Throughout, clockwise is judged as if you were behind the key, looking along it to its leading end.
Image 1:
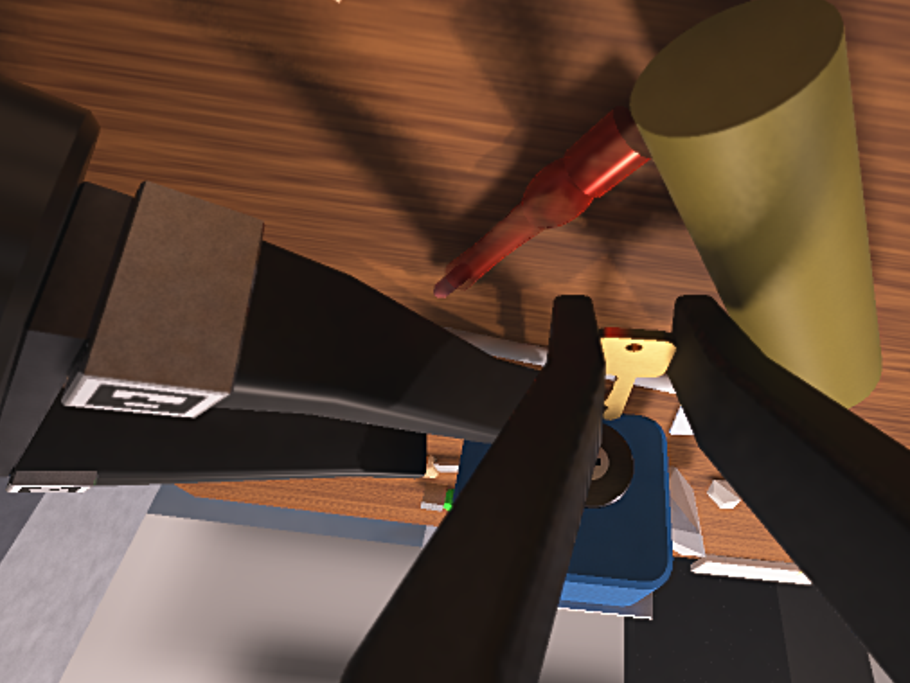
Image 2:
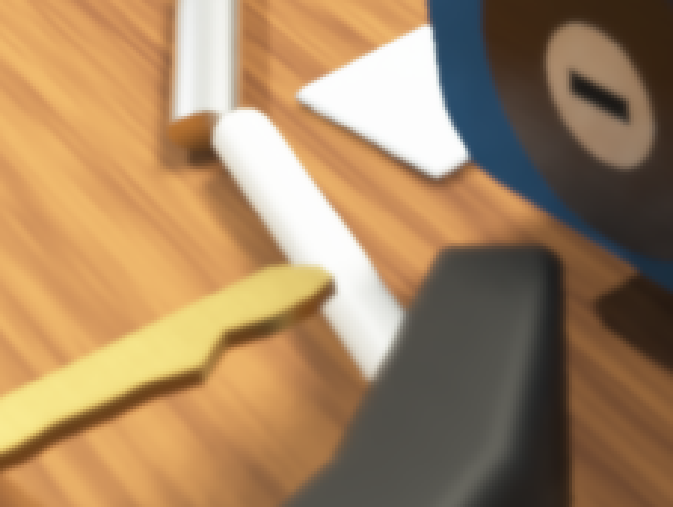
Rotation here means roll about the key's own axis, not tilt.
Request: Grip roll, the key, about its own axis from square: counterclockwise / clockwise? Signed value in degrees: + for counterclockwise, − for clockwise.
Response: -4
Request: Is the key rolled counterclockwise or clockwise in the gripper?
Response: Clockwise
